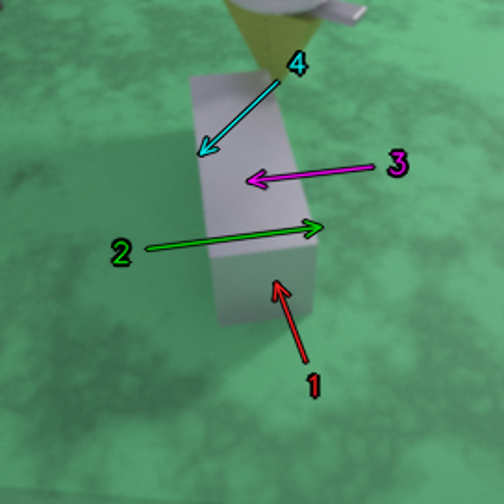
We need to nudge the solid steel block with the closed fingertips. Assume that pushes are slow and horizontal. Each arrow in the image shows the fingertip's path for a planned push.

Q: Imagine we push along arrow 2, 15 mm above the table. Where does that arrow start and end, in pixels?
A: From [147, 249] to [320, 227]

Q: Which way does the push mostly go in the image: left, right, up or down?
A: right

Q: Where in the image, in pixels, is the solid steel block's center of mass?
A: [245, 185]

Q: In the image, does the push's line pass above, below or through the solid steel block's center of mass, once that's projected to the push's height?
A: Below it

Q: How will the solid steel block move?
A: It slides, and turns counterclockwise by about 50° (seen from above).
